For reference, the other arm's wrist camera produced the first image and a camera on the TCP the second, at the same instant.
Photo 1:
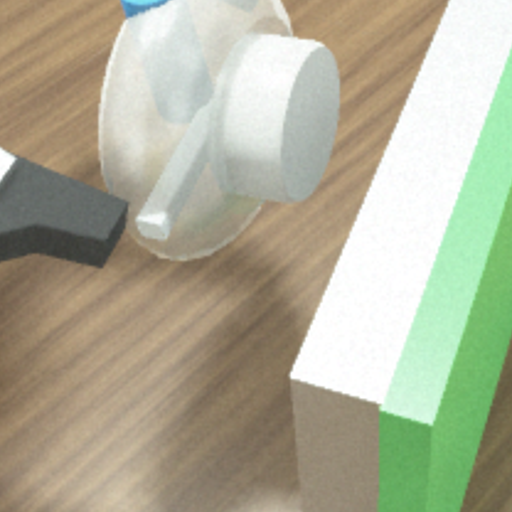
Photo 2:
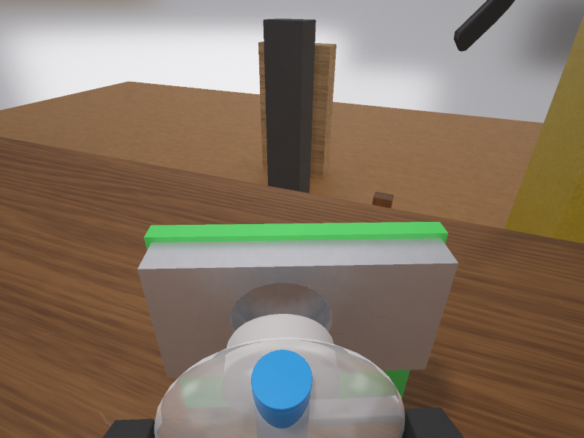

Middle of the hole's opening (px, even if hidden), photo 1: [405, 185]
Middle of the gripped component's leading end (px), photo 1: [312, 123]
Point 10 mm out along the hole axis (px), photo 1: [352, 171]
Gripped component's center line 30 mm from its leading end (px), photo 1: [158, 98]
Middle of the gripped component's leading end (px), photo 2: [280, 344]
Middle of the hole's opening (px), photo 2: [281, 321]
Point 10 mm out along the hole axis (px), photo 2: [281, 346]
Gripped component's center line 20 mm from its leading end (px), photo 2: [282, 422]
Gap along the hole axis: 17.7 mm
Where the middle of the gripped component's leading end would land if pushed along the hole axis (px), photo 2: [280, 299]
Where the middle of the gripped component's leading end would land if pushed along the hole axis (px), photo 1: [407, 147]
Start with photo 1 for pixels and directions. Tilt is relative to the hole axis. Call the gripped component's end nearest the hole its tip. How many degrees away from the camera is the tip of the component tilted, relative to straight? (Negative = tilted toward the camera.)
-5°
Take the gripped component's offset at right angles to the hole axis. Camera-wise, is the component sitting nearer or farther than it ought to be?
nearer
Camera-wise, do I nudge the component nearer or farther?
farther
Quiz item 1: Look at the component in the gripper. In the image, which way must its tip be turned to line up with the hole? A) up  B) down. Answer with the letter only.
B
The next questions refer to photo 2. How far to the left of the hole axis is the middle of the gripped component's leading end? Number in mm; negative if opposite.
+0.4
